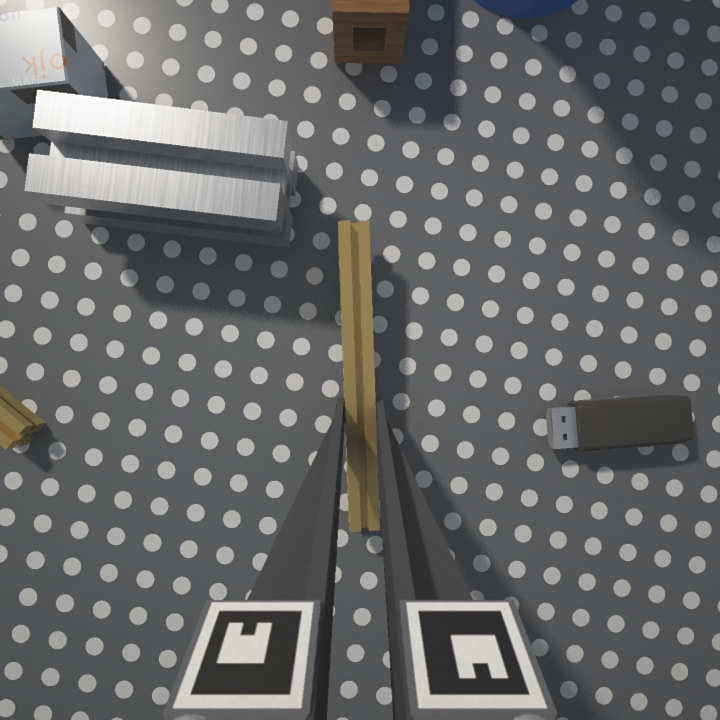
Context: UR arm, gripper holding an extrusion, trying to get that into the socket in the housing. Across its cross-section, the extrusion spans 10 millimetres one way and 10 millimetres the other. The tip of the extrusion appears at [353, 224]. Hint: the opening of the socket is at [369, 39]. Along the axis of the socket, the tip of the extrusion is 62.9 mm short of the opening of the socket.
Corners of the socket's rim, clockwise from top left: [353, 27], [386, 28], [383, 51], [352, 50]
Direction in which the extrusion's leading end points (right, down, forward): [-0.04, -1.00, -0.04]
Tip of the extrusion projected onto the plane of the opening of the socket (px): [353, 39]
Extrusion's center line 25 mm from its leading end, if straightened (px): [353, 299]
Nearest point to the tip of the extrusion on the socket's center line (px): [369, 224]
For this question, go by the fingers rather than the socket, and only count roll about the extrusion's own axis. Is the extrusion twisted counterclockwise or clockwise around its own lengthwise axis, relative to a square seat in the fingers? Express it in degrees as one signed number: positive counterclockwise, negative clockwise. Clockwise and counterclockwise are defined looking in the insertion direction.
-4
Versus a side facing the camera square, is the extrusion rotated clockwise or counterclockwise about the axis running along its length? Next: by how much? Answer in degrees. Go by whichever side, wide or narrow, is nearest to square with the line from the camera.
Clockwise, 4 deg
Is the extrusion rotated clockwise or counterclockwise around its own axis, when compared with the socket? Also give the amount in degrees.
Clockwise, 3 deg
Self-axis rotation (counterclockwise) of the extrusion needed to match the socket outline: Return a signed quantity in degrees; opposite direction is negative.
3
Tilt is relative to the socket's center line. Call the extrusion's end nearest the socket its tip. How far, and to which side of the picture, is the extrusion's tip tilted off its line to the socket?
2° to the left
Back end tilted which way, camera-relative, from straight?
Away from the camera.
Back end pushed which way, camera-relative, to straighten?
Toward the camera.
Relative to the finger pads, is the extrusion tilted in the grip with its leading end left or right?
Left
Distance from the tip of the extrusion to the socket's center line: 5.4 mm
